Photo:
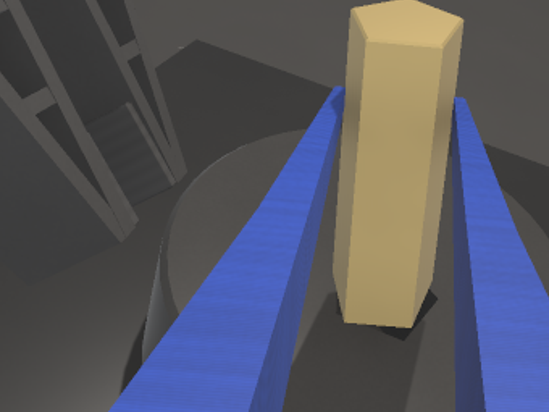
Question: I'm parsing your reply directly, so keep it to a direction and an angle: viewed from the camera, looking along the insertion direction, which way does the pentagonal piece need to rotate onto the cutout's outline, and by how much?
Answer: clockwise 12°
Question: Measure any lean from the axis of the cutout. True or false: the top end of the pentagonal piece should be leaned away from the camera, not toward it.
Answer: True
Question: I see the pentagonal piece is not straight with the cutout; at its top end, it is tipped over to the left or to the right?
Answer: It is tipped to the left.
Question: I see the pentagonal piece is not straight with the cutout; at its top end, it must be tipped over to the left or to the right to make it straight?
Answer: It must be tipped to the right.
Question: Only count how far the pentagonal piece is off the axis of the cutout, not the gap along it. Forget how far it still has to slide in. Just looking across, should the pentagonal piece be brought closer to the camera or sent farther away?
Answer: farther away
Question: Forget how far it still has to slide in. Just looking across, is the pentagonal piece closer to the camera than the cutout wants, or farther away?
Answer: closer
